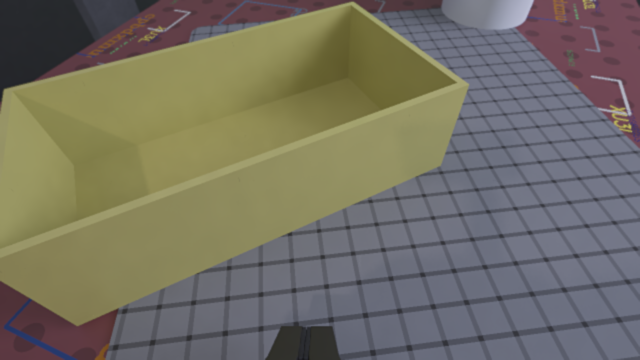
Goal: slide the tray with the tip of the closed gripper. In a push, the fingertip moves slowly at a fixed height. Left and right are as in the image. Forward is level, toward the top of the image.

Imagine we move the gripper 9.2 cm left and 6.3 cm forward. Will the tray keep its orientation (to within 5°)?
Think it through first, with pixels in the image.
The push goes from (307, 342) to (128, 210).
In the image, it goes mostly left.
The center of mass is at (245, 141).
The push's line passes below the center of mass.
Pushing left, below the center of mass, turns it clockwise.
Answer: No
